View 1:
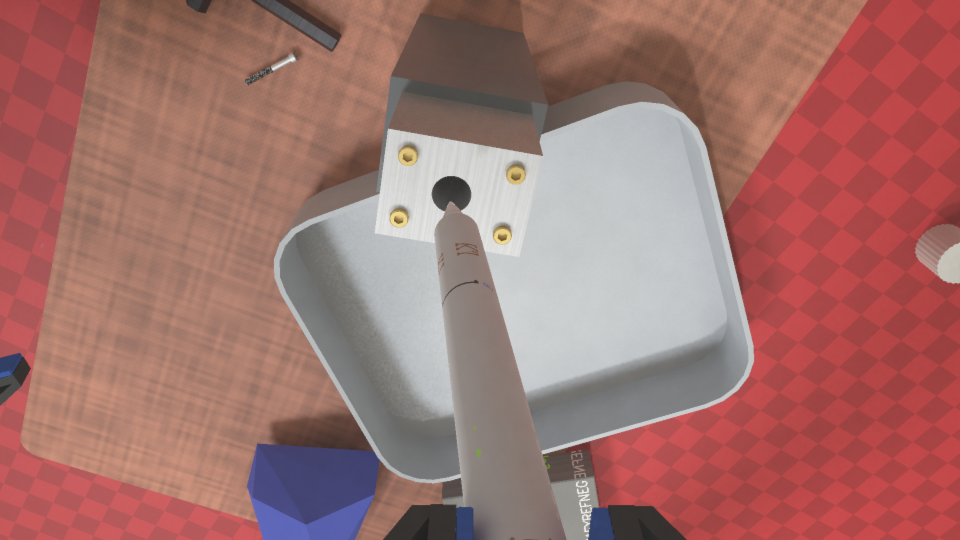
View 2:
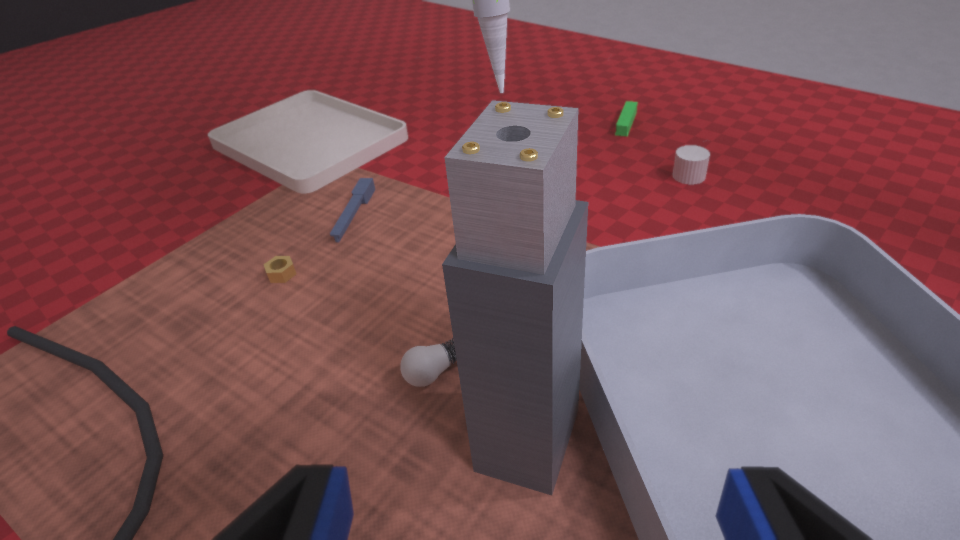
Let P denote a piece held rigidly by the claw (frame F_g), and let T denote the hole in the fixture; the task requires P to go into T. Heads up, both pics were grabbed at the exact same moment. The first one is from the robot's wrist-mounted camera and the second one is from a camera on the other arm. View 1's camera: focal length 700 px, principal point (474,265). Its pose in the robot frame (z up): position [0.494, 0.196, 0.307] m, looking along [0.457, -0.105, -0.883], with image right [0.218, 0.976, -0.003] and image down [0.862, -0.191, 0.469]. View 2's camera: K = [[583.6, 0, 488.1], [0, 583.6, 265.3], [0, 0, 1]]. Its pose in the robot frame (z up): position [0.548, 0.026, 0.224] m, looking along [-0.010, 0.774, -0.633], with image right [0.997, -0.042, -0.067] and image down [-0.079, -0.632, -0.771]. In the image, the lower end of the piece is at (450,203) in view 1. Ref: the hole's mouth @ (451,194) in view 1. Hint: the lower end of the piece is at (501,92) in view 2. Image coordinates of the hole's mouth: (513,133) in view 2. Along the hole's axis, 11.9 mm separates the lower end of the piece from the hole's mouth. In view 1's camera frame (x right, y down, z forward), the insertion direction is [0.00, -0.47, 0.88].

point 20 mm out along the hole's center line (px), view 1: (448,229)
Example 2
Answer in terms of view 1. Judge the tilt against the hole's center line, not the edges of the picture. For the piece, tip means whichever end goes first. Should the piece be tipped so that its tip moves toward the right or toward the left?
Its tip should move toward the right.
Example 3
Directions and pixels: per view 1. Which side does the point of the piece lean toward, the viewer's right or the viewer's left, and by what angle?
The viewer's left, 5°
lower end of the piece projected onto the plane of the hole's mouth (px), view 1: (452,184)
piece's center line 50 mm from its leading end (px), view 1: (469,299)
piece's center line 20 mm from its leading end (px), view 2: (492,13)
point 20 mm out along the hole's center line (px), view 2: (510,62)
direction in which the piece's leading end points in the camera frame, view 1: [-0.09, -0.39, 0.92]
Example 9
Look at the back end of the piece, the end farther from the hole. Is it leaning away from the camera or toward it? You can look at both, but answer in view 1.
Toward it
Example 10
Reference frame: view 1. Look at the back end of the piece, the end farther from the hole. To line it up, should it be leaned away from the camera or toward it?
Away
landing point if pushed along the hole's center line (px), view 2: (504,133)
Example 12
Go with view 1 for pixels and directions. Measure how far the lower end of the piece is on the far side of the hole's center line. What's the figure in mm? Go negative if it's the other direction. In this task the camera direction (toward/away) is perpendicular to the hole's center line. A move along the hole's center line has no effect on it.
-3
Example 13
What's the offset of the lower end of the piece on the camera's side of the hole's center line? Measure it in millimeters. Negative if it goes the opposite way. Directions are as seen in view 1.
3
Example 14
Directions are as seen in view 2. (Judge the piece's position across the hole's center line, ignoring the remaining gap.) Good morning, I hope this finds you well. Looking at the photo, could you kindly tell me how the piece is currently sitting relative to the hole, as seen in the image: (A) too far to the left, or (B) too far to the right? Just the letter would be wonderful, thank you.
A
